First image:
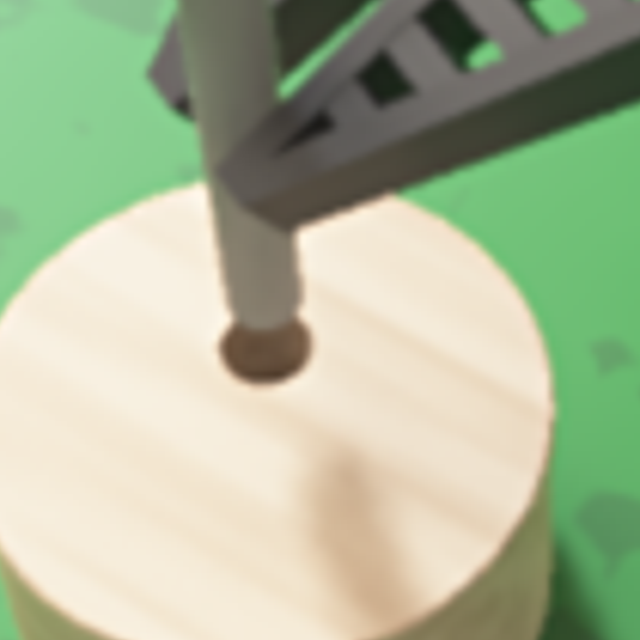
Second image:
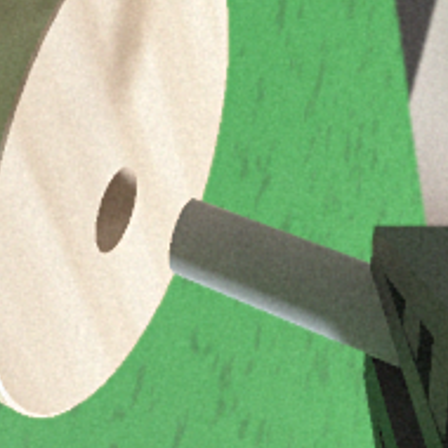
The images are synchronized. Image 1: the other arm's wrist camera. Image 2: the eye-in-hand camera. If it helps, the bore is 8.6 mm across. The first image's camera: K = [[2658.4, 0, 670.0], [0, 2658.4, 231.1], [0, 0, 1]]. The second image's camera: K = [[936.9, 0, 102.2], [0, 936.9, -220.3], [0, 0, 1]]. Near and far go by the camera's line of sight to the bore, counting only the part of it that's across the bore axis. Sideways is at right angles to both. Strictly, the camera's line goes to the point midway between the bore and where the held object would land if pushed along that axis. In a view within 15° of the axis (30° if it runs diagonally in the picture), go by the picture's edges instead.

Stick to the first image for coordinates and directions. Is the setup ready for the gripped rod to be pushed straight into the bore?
Yes. It's lined up and straight, so push it straight in.
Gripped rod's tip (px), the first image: [264, 295]
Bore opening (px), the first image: [266, 346]
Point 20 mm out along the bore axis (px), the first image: [248, 210]
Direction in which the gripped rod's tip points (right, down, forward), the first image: [-0.04, 0.60, 0.80]
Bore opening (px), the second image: [116, 209]
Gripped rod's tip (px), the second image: [184, 235]
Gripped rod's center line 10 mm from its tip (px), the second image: [281, 273]
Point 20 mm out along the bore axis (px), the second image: [304, 281]
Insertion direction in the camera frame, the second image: [-0.86, -0.11, 0.50]
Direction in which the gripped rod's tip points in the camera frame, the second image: [-0.86, -0.11, 0.50]
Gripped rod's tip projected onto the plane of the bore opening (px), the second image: [115, 208]
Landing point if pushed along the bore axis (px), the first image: [270, 347]
